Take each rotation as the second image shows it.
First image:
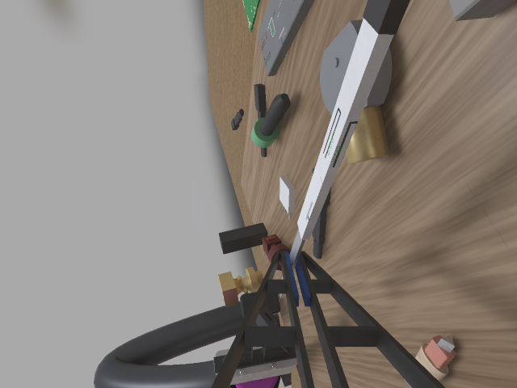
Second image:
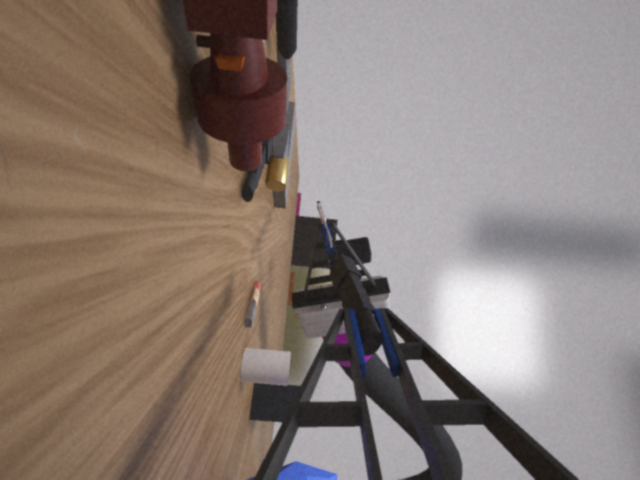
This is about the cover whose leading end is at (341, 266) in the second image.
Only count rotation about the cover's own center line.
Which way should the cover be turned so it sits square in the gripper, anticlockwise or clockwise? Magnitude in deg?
anticlockwise, 29 deg
